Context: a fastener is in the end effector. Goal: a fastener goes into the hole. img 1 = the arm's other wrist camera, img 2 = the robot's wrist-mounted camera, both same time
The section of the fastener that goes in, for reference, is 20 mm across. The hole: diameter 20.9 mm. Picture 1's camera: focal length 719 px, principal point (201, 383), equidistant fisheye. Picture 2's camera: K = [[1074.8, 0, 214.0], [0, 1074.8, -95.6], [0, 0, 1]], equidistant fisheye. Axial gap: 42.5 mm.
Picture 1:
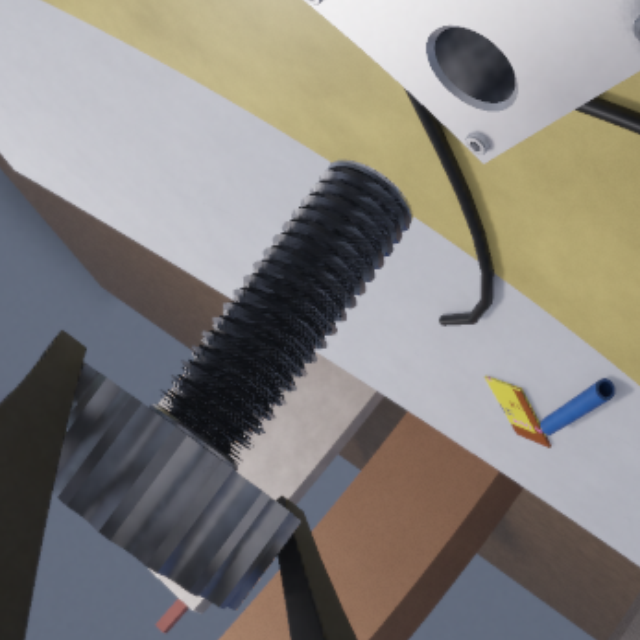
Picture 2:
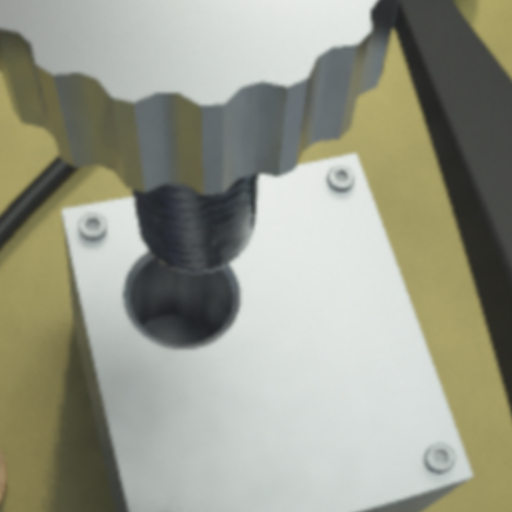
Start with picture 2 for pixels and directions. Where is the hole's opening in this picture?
(182, 294)
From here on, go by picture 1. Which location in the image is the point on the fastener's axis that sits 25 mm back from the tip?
(299, 292)
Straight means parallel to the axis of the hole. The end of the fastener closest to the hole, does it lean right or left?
It leans left.
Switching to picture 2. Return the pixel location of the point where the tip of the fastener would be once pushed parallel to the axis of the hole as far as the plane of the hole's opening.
(182, 309)
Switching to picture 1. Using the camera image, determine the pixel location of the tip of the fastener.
(371, 192)
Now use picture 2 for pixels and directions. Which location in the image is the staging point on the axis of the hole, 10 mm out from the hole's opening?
(185, 276)
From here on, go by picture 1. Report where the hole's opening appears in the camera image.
(471, 69)
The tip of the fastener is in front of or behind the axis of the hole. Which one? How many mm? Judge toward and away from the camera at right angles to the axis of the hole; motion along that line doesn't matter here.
In front, 3.0 mm
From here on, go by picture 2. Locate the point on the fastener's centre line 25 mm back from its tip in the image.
(194, 149)
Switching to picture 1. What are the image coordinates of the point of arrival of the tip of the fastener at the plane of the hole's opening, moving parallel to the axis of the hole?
(480, 66)
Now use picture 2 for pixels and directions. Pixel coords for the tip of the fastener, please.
(196, 221)
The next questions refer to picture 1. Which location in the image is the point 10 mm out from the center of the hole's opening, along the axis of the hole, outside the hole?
(448, 95)
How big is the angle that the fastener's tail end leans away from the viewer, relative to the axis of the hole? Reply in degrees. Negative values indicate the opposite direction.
+1
